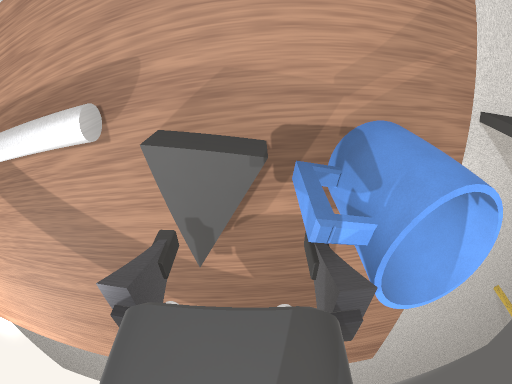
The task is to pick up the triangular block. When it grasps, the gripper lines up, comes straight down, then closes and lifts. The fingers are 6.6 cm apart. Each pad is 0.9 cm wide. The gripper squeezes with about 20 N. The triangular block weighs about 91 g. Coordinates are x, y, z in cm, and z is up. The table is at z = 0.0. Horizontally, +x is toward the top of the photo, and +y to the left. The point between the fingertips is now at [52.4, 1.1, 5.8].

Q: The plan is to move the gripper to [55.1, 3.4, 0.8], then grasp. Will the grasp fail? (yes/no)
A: yes

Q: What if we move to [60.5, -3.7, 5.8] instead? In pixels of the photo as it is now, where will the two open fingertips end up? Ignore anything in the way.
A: [273, 71] and [422, 86]

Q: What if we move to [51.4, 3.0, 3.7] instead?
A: [161, 227] and [266, 228]

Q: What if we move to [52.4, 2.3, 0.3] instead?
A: [181, 188] and [274, 186]
